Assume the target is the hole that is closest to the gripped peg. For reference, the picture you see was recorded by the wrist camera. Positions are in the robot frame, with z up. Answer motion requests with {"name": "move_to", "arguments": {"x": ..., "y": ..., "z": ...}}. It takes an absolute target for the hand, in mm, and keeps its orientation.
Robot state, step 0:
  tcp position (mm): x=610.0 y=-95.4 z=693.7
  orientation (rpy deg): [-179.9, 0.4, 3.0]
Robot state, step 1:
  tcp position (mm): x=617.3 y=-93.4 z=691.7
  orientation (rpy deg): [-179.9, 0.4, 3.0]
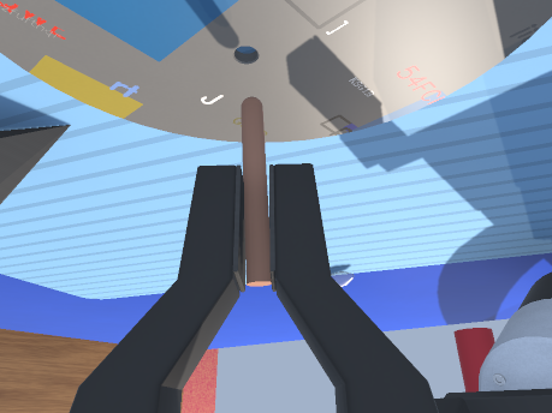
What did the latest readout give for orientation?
[-179.9, 0.4, 3.0]

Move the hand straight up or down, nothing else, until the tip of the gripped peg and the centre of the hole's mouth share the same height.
{"name": "move_to", "arguments": {"x": 617.3, "y": -93.4, "z": 683.5}}

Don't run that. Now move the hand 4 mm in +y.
{"name": "move_to", "arguments": {"x": 617.3, "y": -89.4, "z": 691.7}}
